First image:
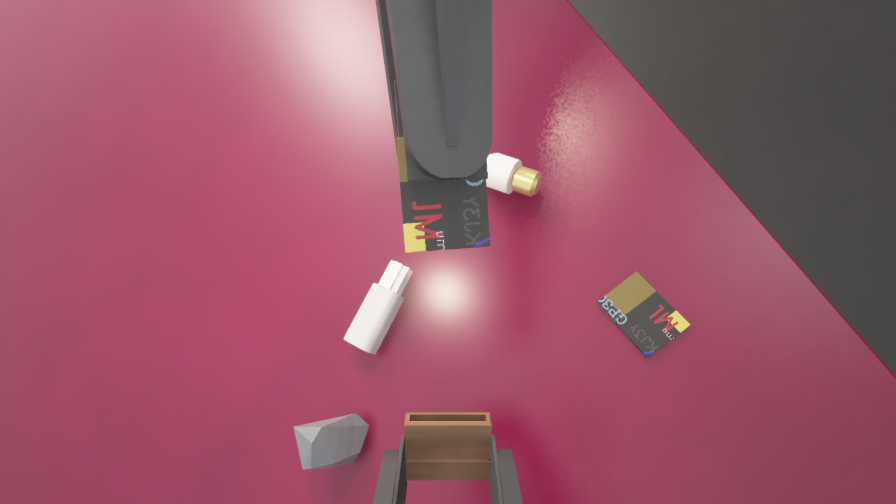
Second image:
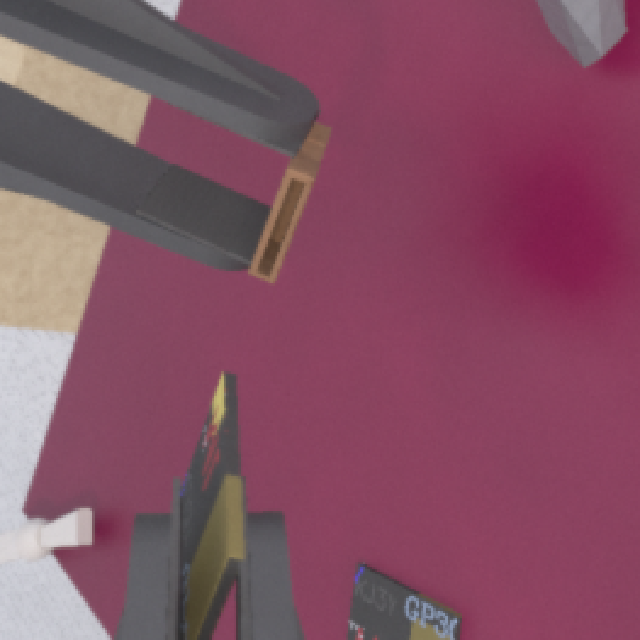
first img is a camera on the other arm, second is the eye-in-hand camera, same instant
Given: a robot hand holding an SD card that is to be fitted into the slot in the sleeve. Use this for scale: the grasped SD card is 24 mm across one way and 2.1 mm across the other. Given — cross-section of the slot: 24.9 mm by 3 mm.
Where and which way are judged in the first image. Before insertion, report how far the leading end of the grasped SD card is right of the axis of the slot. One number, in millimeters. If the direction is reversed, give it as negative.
0
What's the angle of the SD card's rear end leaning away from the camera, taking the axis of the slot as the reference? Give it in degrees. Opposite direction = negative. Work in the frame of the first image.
15
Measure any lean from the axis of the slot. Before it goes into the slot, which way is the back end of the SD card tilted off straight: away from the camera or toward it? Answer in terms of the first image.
The back end is tilted 15° away from the camera.
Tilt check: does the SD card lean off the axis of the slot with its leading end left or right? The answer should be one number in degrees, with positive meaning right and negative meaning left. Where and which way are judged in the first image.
4
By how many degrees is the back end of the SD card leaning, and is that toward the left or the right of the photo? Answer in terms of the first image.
4°, toward the left.
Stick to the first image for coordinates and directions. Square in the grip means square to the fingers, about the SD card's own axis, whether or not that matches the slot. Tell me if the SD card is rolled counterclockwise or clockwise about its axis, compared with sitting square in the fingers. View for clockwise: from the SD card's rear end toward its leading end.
clockwise
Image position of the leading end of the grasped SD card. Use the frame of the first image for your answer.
[448, 249]
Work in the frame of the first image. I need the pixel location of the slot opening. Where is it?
[448, 417]
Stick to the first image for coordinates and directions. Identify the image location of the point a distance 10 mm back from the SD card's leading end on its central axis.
[445, 214]
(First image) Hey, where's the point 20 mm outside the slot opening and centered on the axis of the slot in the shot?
[448, 364]
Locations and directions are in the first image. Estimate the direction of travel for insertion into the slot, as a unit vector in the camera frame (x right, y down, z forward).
[0.00, 0.95, 0.30]
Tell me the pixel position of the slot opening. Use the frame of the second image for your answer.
[280, 228]
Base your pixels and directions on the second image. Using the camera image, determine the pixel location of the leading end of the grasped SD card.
[208, 432]
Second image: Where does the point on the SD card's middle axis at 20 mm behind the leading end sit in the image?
[208, 542]
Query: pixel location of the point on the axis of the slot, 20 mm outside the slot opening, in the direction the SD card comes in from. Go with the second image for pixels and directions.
[259, 286]
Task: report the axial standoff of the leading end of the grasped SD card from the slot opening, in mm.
58 mm
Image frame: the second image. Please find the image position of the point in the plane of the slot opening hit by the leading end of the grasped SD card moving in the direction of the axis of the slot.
[280, 228]
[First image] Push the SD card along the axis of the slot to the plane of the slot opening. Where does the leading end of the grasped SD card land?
[448, 417]
